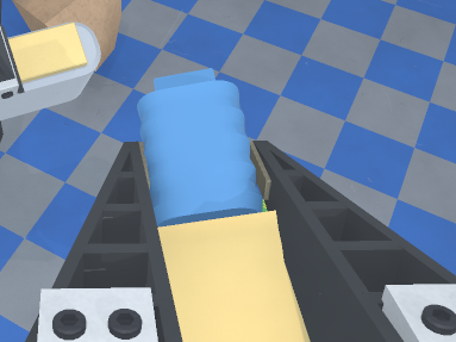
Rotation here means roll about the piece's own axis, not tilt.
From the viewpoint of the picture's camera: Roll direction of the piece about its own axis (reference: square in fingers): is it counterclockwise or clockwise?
counterclockwise
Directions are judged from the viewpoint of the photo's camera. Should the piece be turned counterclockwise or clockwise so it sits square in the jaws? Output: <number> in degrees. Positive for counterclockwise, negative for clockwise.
-13.1
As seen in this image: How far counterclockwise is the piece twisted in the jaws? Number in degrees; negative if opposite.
13.1
